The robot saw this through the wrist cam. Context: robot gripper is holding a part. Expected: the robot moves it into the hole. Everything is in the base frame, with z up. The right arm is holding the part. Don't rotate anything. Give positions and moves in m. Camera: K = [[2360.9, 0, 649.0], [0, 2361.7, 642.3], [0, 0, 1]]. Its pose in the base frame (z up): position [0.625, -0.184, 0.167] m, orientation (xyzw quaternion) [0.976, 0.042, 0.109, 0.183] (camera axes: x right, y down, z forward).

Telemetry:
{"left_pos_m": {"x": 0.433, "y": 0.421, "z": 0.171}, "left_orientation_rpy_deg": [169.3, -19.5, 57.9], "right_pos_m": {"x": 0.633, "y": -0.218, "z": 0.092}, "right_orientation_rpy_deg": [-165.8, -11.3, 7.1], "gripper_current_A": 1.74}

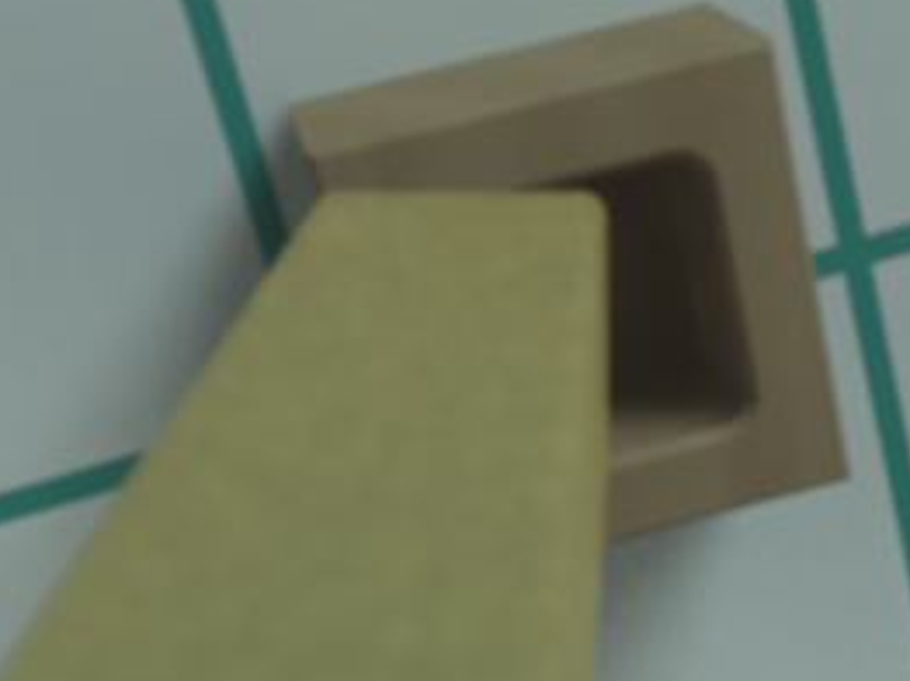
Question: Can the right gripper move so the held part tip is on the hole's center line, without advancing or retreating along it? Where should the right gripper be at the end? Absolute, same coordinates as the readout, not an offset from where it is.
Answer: {"x": 0.643, "y": -0.220, "z": 0.092}
